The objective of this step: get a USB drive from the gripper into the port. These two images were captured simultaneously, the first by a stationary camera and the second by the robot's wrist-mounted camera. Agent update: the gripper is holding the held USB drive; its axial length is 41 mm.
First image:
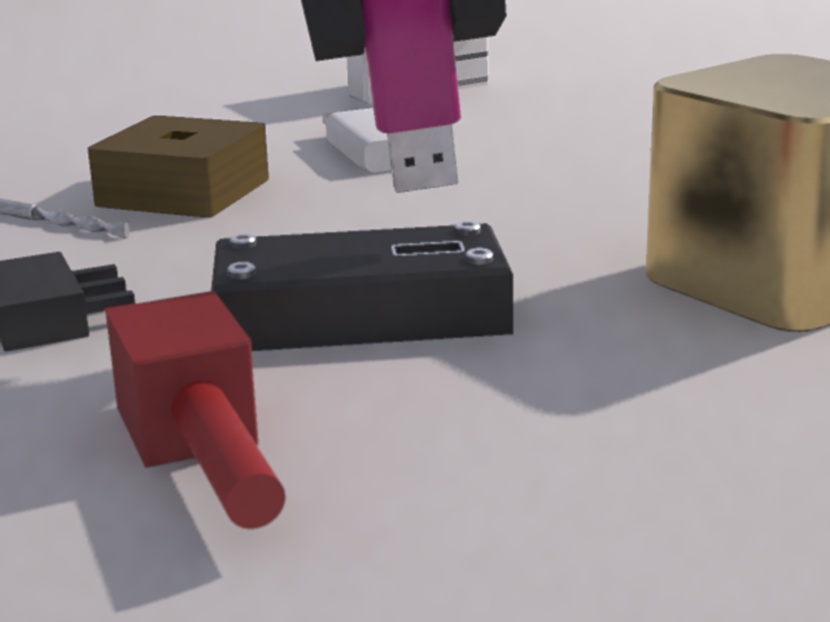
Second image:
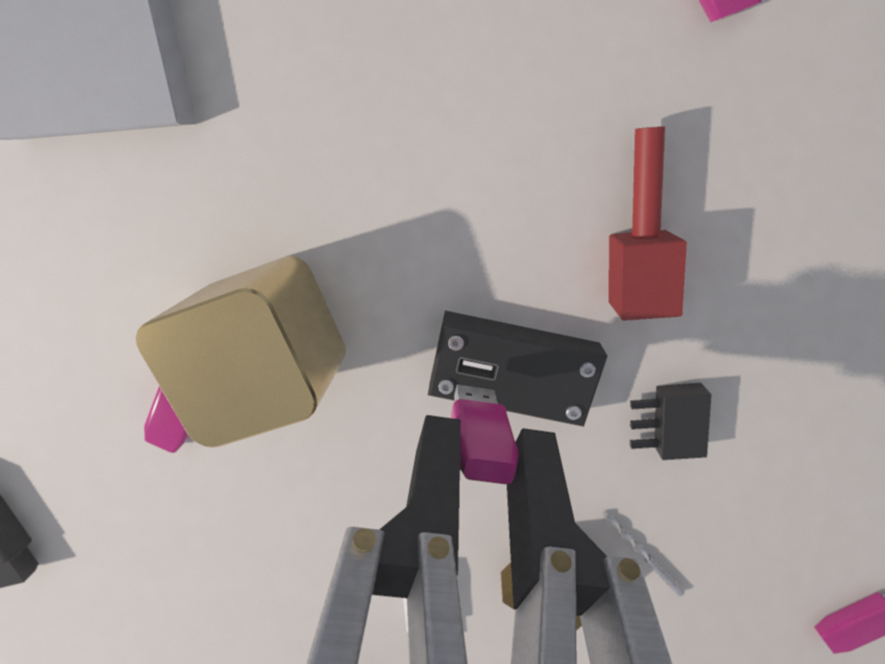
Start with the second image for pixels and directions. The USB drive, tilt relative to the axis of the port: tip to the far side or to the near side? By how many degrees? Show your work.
If it were straight, the USB drive would be seen about 27° from end-on
It's seen about 28° from end-on
Its tail end leans 28 - 27 = 1° to the far side, so its tip points to the near side
Answer: near side, 1 degree
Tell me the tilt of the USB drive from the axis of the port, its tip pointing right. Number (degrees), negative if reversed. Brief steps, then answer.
Tip at (474, 393)
30 mm back along its center line: (484, 447)
If it were straight, that would be at (474, 445)
The difference has a component of 10.3 px right
At about 3.84 px/mm, that's 10.3 / 3.84 = 2.7 mm
Its tail end leans asin(2.7 / 30) = 5° that way, so its tip points left
Answer: -5
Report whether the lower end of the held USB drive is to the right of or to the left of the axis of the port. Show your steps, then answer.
Tip at (474, 393), port at (477, 368)
Gap along the axis ≈ 11.4 mm
Pushed straight in, it lands at (474, 377)
Its miss has a component of 3.0 px left
Scale that way ≈ 3.04 px/mm
Offset = 3.0 / 3.04 = 1.0 mm
Answer: left
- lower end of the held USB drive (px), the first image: (425, 185)
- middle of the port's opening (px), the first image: (427, 248)
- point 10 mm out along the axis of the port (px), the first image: (426, 197)
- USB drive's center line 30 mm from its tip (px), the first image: (406, 27)
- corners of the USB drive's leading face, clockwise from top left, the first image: (393, 186), (455, 177), (459, 184), (395, 193)
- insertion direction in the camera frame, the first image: [0.03, 0.92, 0.39]
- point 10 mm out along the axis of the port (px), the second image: (477, 382)
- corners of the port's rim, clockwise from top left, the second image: (460, 358), (497, 365), (493, 379), (456, 371)
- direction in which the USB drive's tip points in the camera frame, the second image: [-0.05, -0.37, 0.93]
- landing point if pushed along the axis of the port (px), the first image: (427, 242)
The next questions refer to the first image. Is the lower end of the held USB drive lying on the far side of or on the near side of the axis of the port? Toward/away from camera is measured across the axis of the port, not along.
far side
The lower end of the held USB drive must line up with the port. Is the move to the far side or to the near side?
near side
